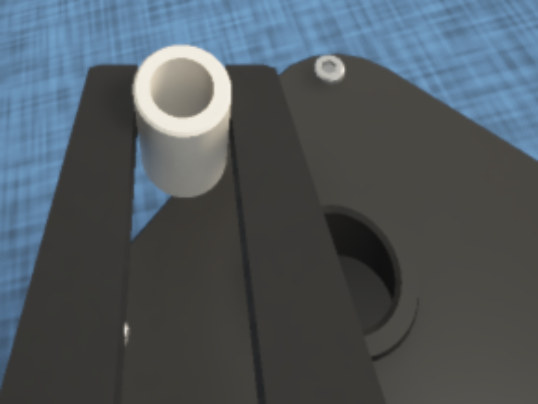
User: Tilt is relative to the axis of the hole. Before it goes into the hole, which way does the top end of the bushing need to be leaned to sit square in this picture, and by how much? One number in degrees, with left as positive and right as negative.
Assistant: 11°
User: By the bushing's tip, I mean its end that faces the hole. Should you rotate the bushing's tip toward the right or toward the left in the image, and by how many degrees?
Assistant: Toward the right, 11°
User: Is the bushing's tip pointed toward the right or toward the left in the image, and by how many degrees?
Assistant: Toward the left, 11°
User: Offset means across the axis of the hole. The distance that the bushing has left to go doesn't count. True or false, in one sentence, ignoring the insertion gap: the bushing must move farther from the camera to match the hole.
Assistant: False, it must not move farther from the camera.
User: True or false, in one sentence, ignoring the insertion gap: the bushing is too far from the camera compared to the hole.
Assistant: True, it is too far from the camera.
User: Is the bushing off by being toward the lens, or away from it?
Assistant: Away from the lens, 15.6 mm.
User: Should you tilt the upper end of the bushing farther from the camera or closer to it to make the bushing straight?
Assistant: farther
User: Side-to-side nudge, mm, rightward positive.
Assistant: 13.1 mm
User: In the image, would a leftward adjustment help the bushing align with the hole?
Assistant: No
